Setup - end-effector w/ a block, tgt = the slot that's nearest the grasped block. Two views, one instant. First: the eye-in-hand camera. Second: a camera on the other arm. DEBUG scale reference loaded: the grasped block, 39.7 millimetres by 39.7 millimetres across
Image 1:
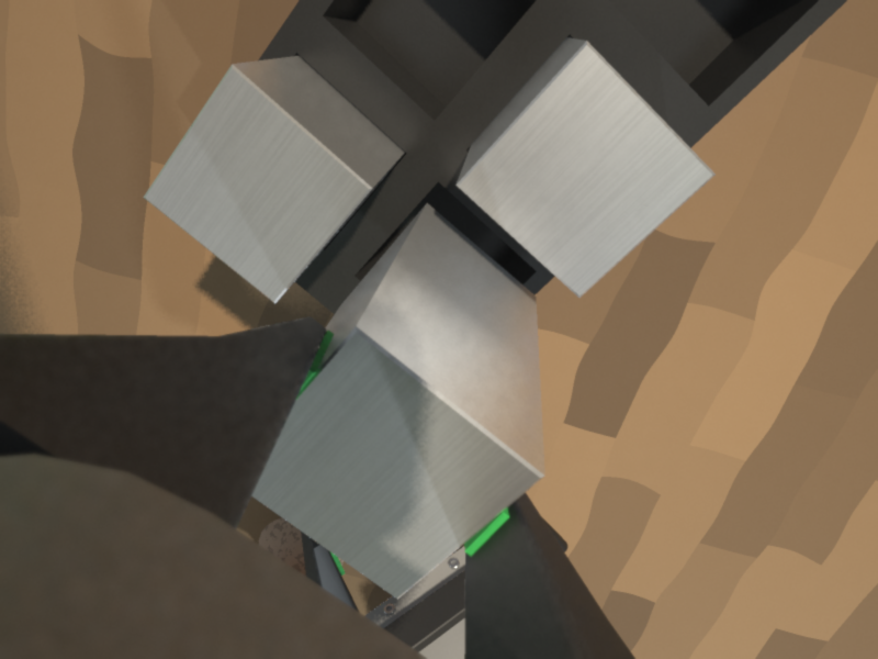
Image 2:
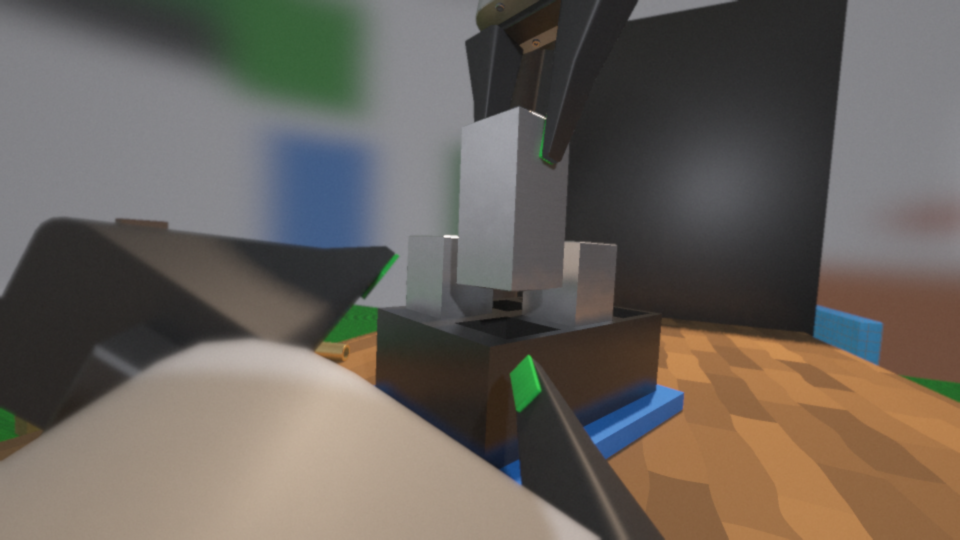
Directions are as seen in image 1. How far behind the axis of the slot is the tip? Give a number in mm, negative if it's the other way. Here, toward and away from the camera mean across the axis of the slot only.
0.2
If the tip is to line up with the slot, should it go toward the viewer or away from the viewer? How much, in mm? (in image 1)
0.2 mm toward
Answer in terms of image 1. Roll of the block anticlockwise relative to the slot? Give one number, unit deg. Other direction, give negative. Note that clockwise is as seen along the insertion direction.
1.6
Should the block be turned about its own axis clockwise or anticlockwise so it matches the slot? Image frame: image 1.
clockwise
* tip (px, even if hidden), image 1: [436, 299]
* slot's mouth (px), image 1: [444, 273]
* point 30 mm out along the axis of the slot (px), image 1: [433, 310]
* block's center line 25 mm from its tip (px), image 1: [424, 336]
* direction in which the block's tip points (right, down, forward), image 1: [0.12, -0.41, 0.91]
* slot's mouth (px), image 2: [507, 326]
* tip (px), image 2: [509, 286]
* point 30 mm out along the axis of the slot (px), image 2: [509, 270]
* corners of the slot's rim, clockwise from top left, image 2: [453, 322], [506, 316], [561, 329], [507, 339]
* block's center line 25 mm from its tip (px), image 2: [511, 239]
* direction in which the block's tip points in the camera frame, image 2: [-0.04, 1.00, 0.05]
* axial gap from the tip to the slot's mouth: 21.5 mm
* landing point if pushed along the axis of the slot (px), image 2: [507, 326]
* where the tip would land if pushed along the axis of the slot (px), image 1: [444, 274]
